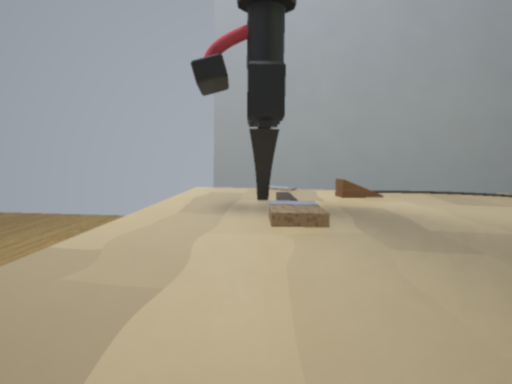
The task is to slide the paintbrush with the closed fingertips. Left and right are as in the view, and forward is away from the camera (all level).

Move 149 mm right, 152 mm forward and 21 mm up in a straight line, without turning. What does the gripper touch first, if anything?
The paintbrush
